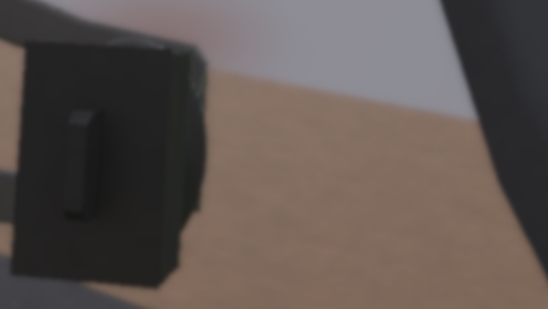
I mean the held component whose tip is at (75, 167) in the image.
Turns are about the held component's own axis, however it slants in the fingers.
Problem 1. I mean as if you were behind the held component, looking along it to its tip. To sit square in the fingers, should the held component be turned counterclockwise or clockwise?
Counterclockwise

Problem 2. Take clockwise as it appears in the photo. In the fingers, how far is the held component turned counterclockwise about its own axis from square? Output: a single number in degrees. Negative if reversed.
10

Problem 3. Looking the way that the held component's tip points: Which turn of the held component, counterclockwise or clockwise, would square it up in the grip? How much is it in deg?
Counterclockwise, 10°

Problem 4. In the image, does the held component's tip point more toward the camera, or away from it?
Toward
